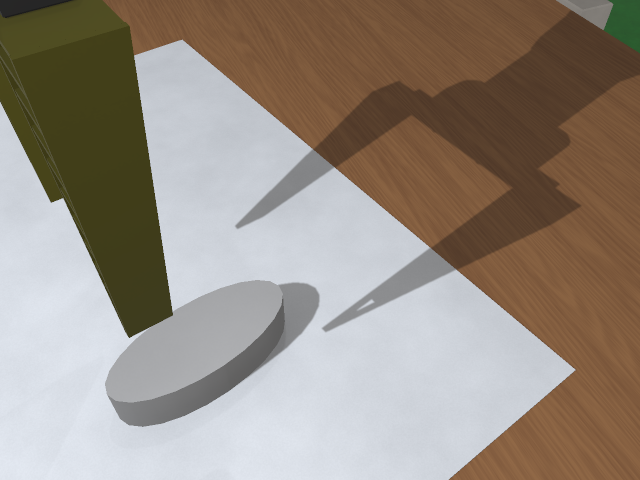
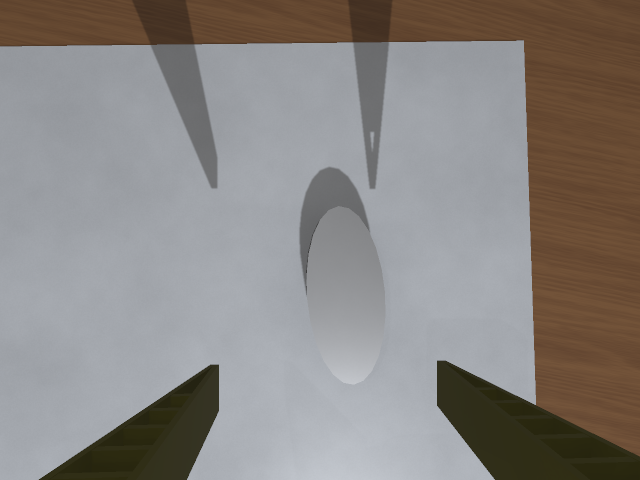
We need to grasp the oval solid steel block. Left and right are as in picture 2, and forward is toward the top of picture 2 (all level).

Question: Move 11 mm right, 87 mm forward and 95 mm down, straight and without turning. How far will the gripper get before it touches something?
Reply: About 122 mm
